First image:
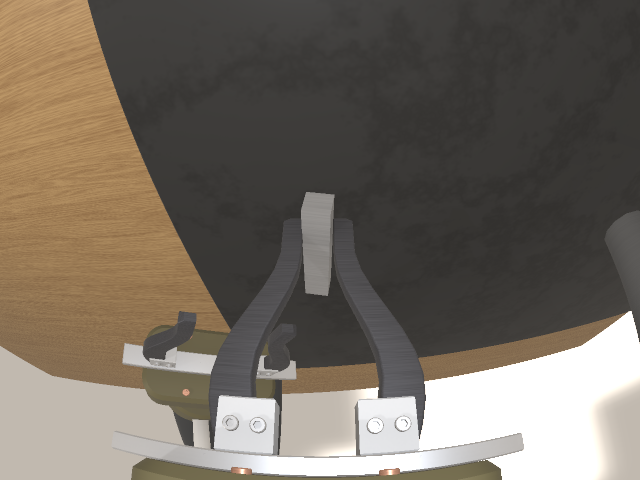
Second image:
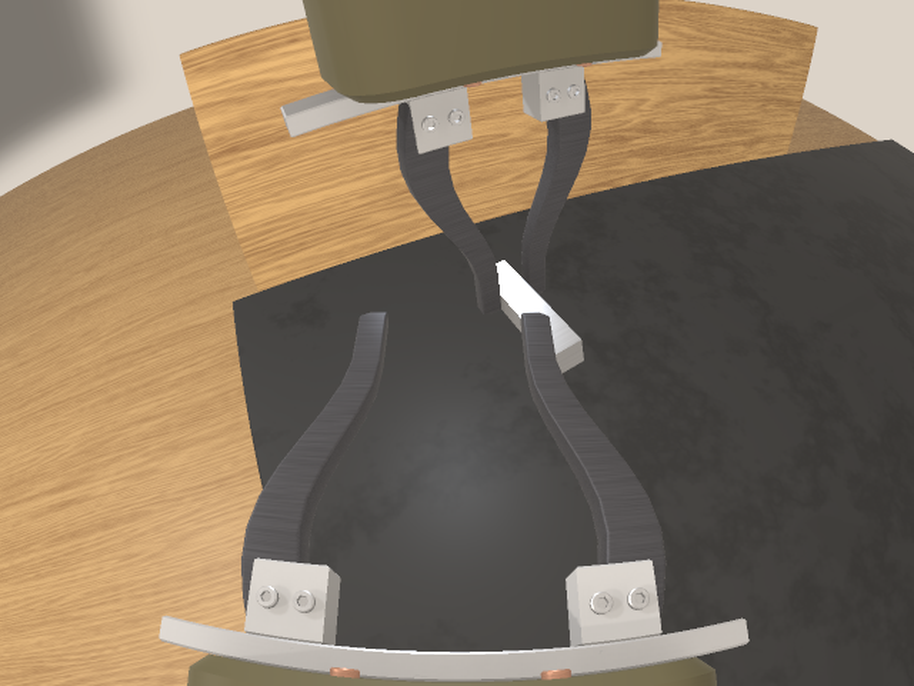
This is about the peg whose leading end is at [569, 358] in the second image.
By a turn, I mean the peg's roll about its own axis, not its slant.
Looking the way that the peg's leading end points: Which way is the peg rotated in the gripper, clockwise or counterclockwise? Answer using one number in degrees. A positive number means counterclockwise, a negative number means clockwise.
-8

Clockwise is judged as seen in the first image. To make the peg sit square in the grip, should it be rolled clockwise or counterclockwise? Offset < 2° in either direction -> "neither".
counterclockwise

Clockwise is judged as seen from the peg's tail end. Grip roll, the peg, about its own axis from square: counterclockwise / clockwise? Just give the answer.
clockwise
